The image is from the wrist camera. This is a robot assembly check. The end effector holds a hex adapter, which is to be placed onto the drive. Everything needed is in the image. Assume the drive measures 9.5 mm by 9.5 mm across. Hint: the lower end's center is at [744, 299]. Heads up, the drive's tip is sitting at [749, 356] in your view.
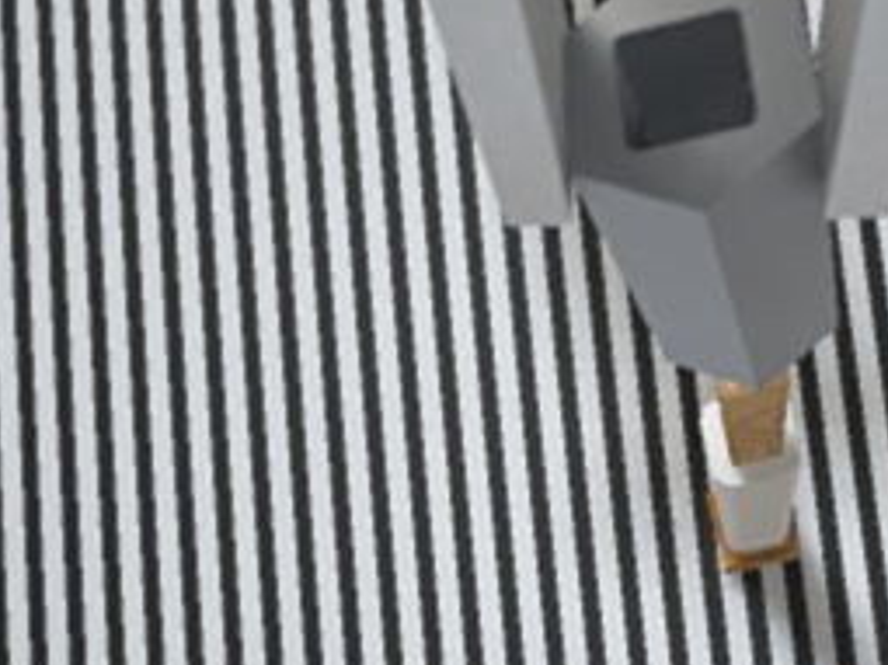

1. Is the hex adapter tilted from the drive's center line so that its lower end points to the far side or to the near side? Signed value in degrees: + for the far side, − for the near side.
-4.0
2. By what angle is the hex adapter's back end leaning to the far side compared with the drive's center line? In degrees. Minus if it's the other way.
+4.0
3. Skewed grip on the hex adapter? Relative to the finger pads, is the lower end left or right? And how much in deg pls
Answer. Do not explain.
8.8 degrees right
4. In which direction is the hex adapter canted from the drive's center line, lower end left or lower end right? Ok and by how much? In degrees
6.1 degrees right
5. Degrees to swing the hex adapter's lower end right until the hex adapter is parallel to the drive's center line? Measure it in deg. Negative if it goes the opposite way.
-6.1
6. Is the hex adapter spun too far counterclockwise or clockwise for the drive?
Clockwise
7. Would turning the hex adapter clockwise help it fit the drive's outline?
No.
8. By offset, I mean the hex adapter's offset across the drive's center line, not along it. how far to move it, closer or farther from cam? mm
farther, 2.5 mm
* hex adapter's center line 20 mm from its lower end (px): [717, 201]
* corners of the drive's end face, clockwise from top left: [714, 335], [771, 322], [784, 377], [727, 390]
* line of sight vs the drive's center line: 18.3 degrees
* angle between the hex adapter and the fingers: 9.3 degrees
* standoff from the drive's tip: 2.69 cm
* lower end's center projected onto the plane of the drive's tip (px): [747, 374]
